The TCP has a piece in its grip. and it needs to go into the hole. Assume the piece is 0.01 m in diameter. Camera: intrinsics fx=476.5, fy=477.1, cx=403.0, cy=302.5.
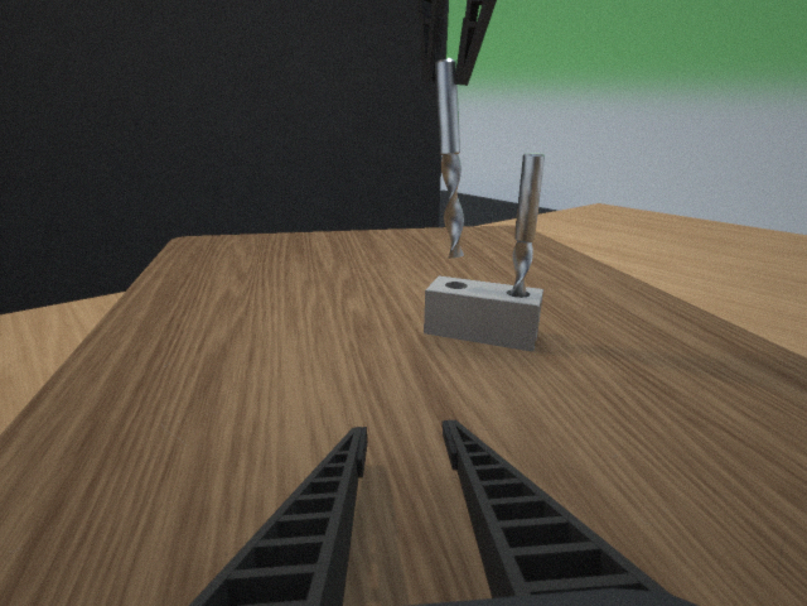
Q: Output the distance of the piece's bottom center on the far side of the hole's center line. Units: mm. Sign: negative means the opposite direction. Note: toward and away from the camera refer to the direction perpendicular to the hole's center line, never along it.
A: -2.8
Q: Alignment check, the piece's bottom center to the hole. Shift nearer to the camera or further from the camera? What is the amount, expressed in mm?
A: 2.8 mm further
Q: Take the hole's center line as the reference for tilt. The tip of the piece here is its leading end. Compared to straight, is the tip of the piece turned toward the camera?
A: Yes
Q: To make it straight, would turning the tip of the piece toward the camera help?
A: No
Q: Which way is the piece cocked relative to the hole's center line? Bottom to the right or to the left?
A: right
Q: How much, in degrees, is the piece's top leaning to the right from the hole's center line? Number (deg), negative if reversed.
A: -6
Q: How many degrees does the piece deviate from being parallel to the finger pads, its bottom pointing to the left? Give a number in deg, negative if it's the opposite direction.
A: -13
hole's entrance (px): (456,285)
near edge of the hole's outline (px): (456,289)
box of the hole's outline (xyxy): [445, 281, 467, 289]
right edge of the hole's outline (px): (467,285)
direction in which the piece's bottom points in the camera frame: [0.09, 0.95, 0.31]
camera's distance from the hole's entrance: 26.0 cm
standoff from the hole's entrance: 16.8 mm
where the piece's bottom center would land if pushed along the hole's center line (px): (454,286)
